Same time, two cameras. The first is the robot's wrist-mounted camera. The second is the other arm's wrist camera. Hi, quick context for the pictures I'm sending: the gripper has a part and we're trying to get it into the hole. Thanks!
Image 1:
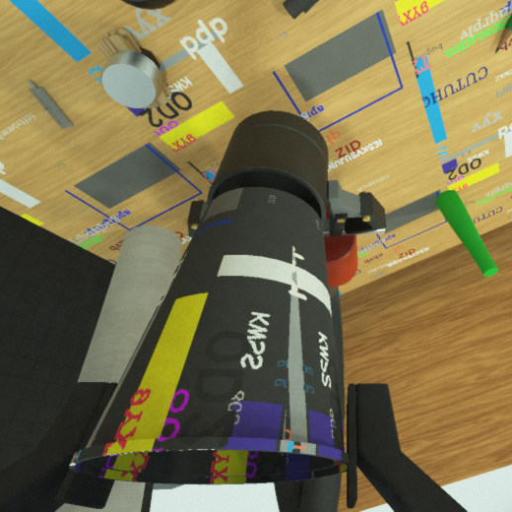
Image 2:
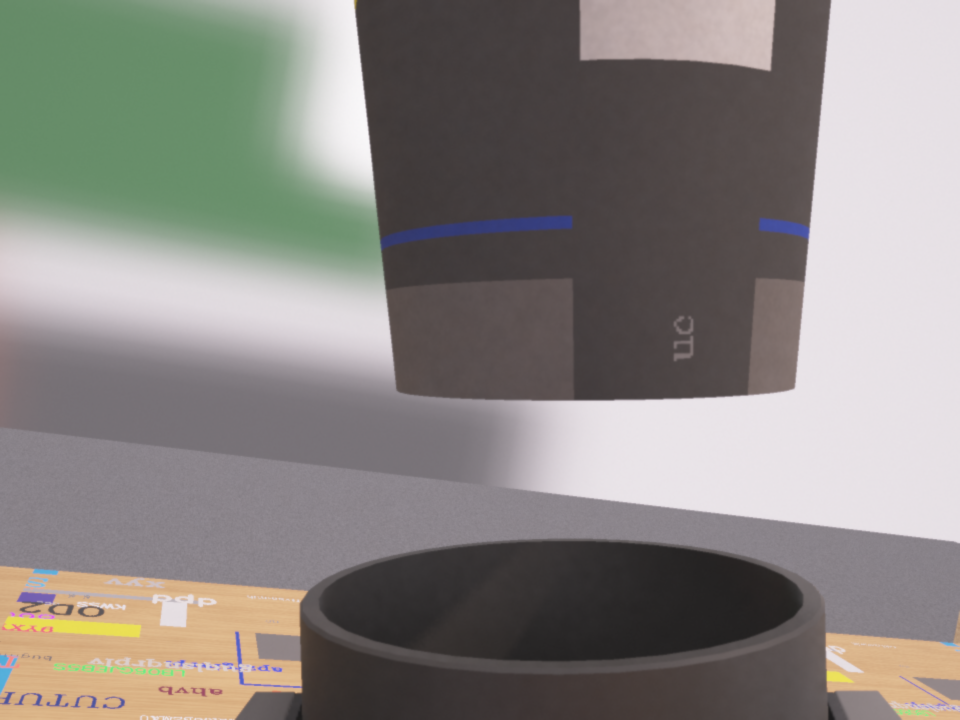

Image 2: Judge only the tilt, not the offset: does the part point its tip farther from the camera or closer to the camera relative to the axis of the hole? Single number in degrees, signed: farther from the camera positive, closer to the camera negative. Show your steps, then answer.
If it were straight, the part would be seen about 88° from end-on
It's seen about 87° from end-on
Its rear end leans 88 - 87 = 1° closer to the camera, so its tip points farther from the camera
Answer: 1
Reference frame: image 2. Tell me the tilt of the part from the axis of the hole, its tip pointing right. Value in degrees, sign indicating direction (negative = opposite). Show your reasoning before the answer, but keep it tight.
Tip at (591, 386)
30 mm back along its center line: (588, 154)
If it were straight, that would be at (584, 155)
The difference has a component of 3.8 px right
At about 7.78 px/mm, that's 3.8 / 7.78 = 0.5 mm
Its rear end leans asin(0.5 / 30) = 1° that way, so its tip points left
Answer: -1
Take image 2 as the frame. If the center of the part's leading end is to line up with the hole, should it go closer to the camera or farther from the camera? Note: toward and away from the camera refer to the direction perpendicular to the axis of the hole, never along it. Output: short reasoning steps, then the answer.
Image 2: tip at (591, 386), hole at (556, 586)
Image 1: tip at (265, 229), hole at (267, 213)
Let g be the gap along the axis, d the offset away from image 2's camera, and s the offset to the right in image 2
s ≈ 5.0 mm
In image 2 it looks 25.2 mm out along the axis: 0.97 g + 0.23 d - 0.01 s = 25.2
In image 1 it looks 7.1 mm out along the axis: 0.73 g - 0.65 d - 0.23 s = 7.1
Solving: g = 22.9 mm, d = 13.1 mm
Answer: closer
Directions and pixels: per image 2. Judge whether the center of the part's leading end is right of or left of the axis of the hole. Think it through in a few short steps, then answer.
Tip at (591, 386), hole at (556, 586)
Gap along the axis ≈ 22.8 mm
Pushed straight in, it lands at (596, 562)
Its miss has a component of 40.4 px right
Scale that way ≈ 8.14 px/mm
Offset = 40.4 / 8.14 = 5.0 mm
Answer: right
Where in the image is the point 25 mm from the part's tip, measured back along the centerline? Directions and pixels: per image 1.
(256, 279)
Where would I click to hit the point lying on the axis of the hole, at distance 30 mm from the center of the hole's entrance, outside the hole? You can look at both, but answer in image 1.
(257, 261)
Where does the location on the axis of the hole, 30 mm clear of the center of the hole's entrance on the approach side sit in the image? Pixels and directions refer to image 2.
(549, 329)
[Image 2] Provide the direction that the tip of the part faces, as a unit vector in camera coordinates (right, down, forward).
[0.01, 1.00, 0.03]
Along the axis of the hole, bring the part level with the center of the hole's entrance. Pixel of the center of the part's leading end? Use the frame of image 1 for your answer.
(272, 194)
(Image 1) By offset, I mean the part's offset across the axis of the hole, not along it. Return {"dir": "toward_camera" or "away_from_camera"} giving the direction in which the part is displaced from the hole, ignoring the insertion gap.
{"dir": "toward_camera"}
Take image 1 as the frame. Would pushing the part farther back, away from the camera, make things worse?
No
